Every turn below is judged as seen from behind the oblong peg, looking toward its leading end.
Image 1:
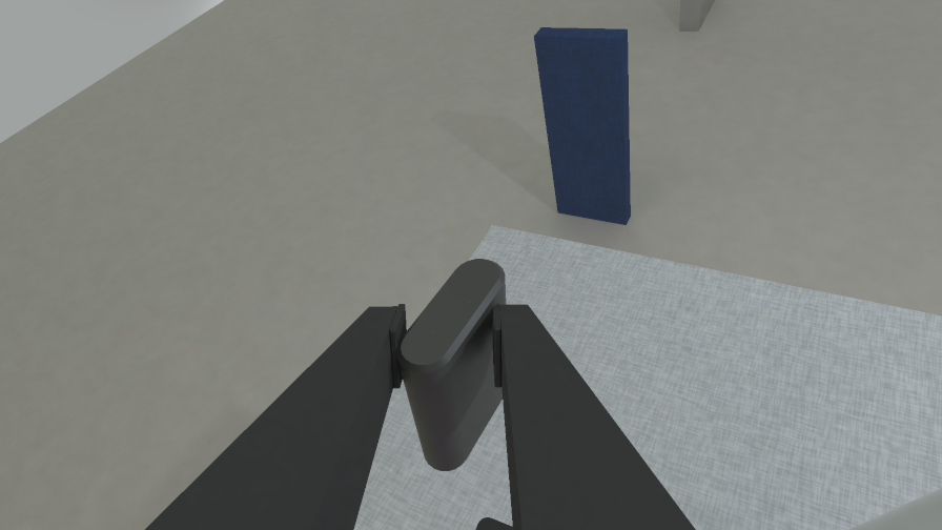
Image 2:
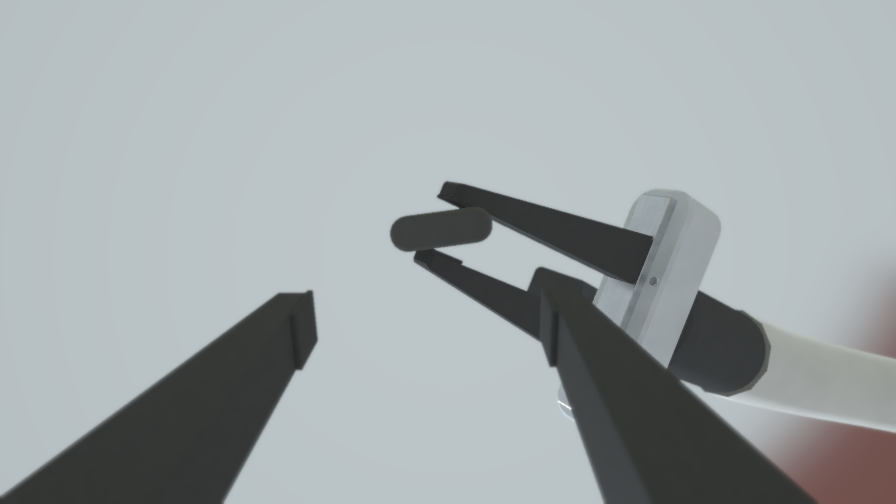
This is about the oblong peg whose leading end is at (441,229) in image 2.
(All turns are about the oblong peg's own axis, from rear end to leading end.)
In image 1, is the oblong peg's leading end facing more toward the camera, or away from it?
away

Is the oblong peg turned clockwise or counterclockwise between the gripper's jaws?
clockwise

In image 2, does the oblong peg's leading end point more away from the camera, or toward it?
toward

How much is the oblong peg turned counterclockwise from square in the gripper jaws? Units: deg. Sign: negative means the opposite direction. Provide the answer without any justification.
-30
